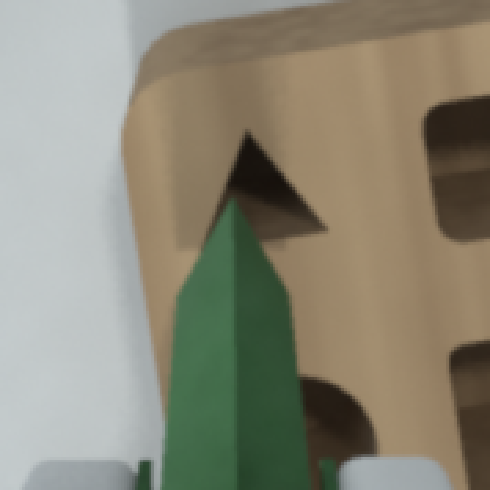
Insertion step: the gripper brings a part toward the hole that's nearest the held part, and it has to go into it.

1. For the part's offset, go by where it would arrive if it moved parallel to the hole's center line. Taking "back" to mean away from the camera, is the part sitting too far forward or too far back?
too far back
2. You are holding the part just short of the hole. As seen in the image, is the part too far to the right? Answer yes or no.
No
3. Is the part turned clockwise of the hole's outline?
Yes.
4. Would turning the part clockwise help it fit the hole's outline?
No.
